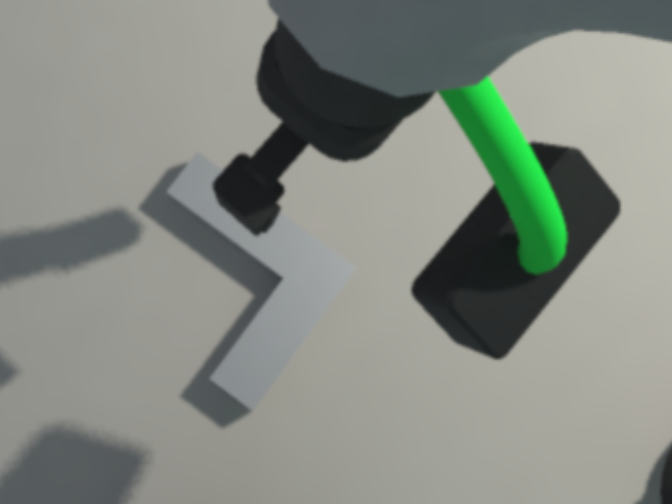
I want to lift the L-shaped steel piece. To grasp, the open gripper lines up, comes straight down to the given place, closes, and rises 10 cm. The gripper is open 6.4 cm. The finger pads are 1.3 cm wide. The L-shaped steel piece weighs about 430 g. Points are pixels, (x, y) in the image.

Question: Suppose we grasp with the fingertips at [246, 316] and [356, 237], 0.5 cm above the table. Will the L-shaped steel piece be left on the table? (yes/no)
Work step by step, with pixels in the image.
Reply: Way in: a finger hits the L-shaped steel piece at [244, 330].
Answer: yes
